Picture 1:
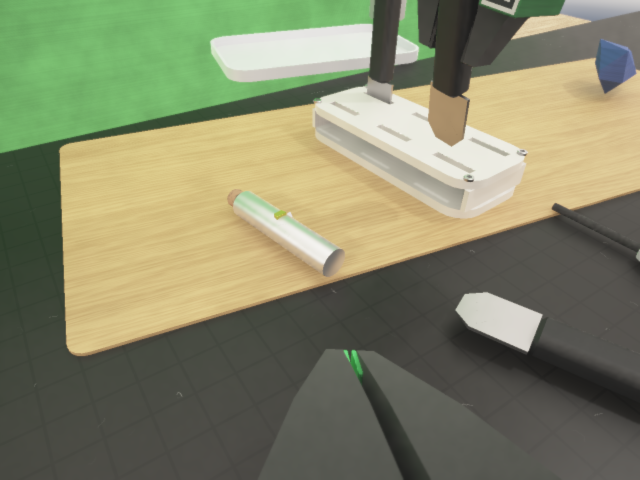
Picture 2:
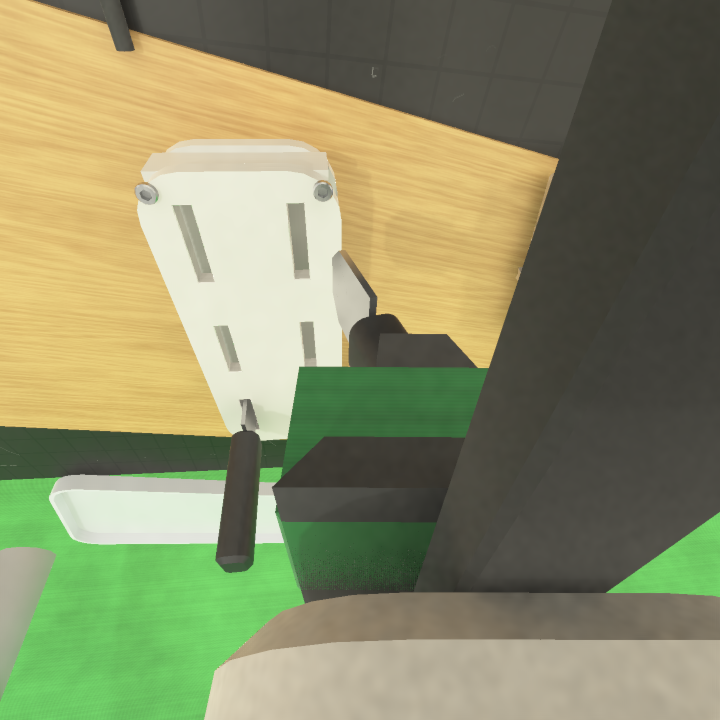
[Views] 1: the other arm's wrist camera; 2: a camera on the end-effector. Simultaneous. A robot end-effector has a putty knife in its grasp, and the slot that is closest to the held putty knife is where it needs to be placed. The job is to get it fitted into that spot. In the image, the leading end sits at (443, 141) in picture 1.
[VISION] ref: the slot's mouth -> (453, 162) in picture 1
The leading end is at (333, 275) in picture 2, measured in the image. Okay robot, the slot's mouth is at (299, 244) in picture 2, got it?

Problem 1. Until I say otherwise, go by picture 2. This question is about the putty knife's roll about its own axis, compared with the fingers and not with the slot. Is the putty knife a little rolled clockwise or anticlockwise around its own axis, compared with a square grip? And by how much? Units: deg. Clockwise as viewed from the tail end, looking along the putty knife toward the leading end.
2 deg clockwise
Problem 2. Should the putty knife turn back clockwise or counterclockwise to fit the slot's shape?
counterclockwise
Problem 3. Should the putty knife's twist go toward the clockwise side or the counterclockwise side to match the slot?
counterclockwise
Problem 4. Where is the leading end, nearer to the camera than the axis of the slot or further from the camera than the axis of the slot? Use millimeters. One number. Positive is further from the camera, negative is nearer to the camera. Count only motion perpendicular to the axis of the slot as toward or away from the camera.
1.3
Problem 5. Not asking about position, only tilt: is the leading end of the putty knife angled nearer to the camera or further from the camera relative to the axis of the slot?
Further
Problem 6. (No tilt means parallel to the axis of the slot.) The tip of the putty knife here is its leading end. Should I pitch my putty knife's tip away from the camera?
No.
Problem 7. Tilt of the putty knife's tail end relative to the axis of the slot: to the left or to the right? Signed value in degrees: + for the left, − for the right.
-13
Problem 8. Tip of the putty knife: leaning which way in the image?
Left
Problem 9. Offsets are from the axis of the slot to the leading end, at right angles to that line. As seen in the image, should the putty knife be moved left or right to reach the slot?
Left
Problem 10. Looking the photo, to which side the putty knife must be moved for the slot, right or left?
Left
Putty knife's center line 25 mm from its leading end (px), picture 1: (448, 102)
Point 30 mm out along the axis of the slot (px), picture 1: (463, 111)
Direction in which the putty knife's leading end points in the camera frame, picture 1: [0.11, 0.63, 0.77]
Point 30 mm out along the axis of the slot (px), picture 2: (299, 304)
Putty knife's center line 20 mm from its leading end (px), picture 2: (355, 311)
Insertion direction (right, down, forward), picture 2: [-0.11, -0.74, 0.66]
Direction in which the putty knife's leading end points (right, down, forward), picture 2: [-0.33, -0.64, 0.69]
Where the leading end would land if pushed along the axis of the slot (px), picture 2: (331, 247)
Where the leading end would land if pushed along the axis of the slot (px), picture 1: (439, 166)
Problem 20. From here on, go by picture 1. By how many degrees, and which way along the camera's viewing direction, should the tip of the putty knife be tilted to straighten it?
14° toward the camera
